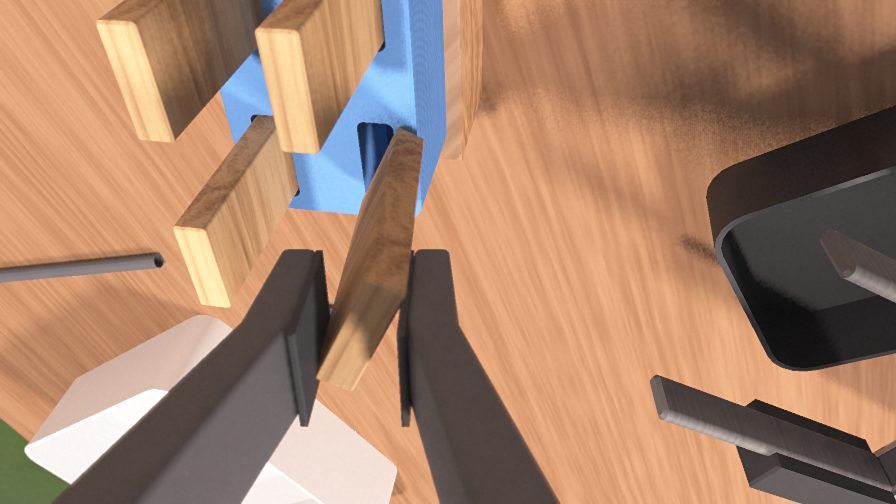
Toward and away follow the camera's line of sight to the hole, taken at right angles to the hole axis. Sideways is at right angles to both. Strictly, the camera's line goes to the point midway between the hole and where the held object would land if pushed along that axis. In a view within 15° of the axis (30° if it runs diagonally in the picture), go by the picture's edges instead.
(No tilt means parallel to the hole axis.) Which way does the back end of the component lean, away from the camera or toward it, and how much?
Toward the camera, 14 degrees.
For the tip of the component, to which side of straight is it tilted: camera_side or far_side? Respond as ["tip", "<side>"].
["tip", "far_side"]
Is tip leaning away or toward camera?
away
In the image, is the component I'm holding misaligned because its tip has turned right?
No
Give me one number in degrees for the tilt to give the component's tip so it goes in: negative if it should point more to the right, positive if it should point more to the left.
-4°
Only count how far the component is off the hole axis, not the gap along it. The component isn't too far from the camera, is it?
No, it isn't.
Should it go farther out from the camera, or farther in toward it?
Farther out from the camera, 3 mm.
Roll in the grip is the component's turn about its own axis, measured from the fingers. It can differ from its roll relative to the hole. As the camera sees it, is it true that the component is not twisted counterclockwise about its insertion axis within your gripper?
Yes
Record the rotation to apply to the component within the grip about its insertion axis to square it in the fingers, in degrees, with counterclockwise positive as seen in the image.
+27°
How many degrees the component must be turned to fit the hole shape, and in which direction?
27° counterclockwise
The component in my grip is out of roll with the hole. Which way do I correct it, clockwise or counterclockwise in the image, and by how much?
Counterclockwise, by 27°.
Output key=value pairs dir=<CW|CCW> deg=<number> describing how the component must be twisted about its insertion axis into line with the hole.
dir=CCW deg=27
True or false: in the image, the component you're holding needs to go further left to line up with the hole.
True
